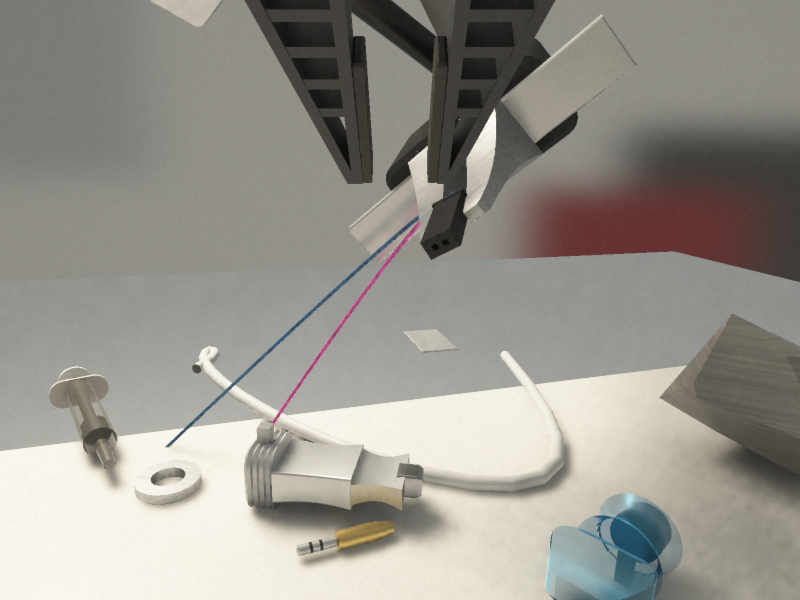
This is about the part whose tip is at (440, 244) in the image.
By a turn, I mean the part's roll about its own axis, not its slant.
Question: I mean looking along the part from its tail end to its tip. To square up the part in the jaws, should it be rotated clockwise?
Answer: yes
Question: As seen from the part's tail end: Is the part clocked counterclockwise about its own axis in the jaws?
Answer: yes
